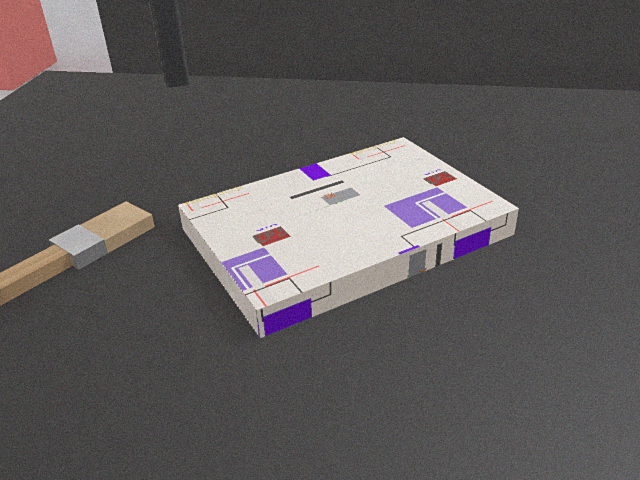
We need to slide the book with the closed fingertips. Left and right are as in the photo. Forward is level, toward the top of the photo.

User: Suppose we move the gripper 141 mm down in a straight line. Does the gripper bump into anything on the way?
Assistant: Yes.
